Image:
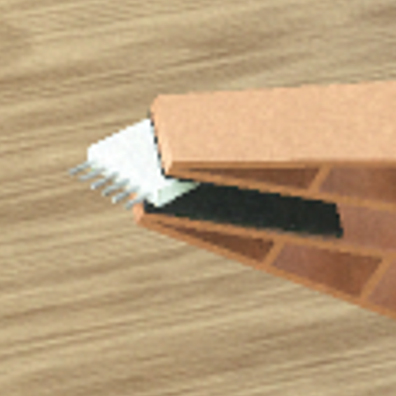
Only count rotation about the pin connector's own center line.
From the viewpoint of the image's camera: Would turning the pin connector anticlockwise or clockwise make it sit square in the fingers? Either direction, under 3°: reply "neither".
Clockwise
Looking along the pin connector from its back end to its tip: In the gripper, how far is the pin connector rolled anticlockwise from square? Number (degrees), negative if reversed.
-19
